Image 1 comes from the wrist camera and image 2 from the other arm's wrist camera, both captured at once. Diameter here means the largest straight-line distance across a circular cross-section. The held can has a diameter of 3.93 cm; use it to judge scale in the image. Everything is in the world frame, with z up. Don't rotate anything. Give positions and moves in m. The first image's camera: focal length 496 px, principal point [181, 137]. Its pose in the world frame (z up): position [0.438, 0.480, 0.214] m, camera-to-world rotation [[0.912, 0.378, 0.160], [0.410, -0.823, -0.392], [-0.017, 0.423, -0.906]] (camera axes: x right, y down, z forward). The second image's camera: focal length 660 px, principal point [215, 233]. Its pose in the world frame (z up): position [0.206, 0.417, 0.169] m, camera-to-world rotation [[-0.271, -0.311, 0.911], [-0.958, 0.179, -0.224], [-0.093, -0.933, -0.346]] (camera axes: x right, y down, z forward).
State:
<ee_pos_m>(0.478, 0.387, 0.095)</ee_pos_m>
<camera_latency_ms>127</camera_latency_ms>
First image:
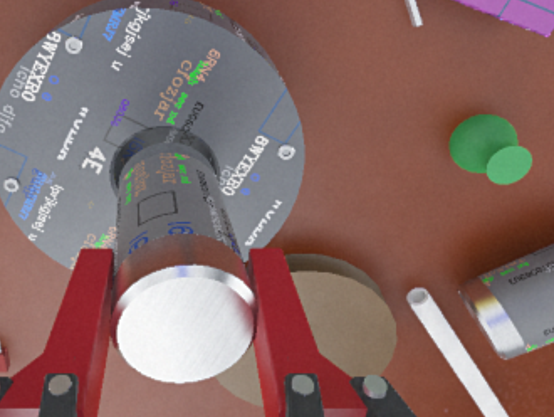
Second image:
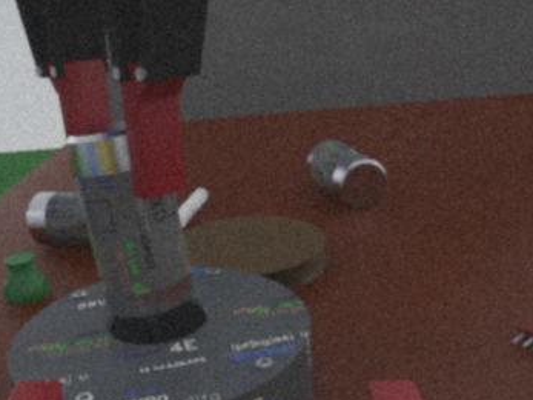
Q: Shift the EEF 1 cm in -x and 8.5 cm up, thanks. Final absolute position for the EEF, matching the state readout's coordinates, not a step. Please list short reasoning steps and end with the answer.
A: Now at (0.478, 0.387, 0.095)
Move by (-0.010, 0.000, 0.085)
x: 0.478 - 0.010 = 0.468
y: 0.387 + 0.000 = 0.387
z: 0.095 + 0.085 = 0.180
Answer: (0.468, 0.387, 0.180)
